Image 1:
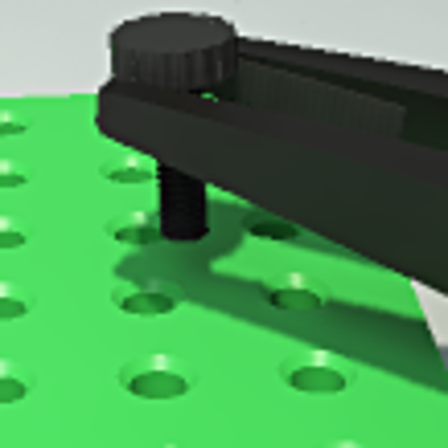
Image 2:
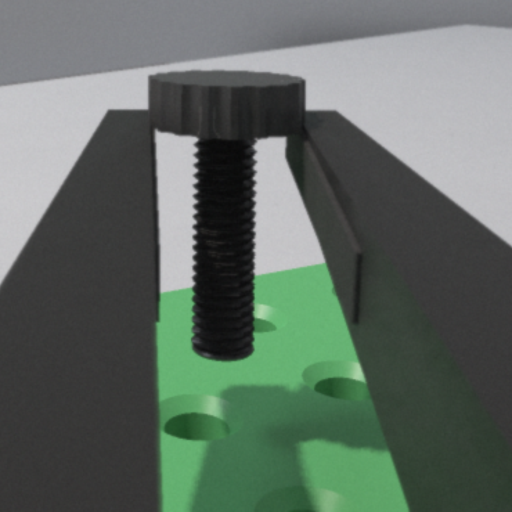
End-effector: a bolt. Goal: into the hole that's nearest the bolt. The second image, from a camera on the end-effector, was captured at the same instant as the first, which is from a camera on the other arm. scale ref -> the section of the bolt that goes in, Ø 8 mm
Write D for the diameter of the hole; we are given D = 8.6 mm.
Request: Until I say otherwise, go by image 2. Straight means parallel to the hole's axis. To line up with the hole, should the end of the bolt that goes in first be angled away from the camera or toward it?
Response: away
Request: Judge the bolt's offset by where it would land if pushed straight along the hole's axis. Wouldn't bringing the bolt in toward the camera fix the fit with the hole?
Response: No
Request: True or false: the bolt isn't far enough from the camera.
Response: True
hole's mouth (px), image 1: [148, 296]
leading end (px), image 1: [184, 232]
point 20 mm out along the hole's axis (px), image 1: [146, 185]
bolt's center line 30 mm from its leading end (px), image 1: [174, 55]
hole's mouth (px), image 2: [197, 416]
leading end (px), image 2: [222, 350]
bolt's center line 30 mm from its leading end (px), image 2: [225, 109]
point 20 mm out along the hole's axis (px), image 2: [198, 267]
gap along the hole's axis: 0.0114 m
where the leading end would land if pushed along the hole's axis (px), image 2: [221, 437]
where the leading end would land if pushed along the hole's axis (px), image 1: [184, 294]
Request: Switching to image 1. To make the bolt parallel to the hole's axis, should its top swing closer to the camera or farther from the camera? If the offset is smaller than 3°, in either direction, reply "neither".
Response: neither
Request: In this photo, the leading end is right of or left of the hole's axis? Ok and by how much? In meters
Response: right, 0.0059 m
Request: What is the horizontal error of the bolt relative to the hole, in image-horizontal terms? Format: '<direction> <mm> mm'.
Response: right 5.9 mm
